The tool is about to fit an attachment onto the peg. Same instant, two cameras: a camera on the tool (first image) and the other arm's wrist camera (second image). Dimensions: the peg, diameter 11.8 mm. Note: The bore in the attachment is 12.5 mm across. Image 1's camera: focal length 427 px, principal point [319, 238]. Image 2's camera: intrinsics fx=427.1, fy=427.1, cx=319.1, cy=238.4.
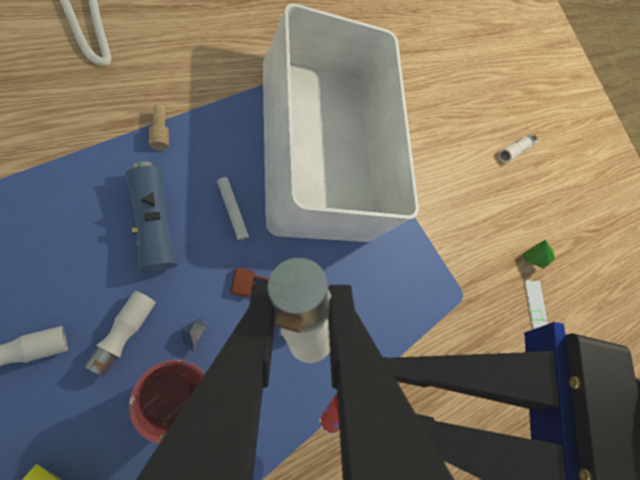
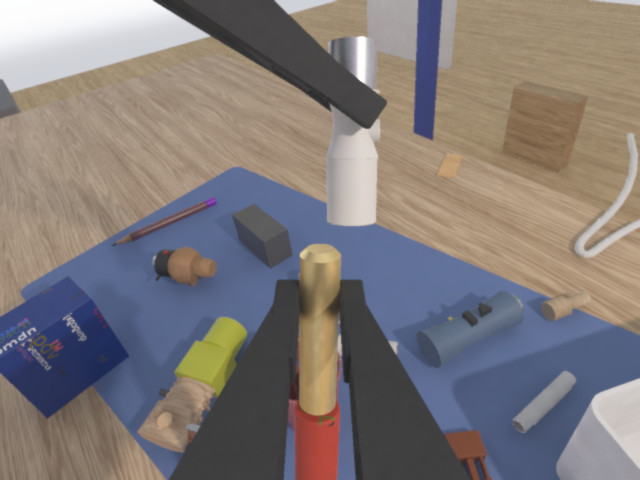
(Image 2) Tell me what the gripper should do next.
Tilt the attachment's tail end 6.2 degrees to the near side, pivoting on its leading end. Shift the attachment 9.1 mm left and 24.0 mm to the near side. Then push it straight on.
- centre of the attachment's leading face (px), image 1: [310, 340]
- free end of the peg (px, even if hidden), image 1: [369, 380]
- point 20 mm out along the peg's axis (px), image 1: [380, 369]
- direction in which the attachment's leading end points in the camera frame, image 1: [0.04, 0.47, 0.88]
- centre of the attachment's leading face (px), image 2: [351, 221]
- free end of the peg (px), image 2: [320, 248]
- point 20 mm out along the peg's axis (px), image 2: [322, 179]
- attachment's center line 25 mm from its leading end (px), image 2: [351, 145]
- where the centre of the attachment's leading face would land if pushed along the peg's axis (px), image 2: [351, 224]
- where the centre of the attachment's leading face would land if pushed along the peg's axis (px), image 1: [310, 341]
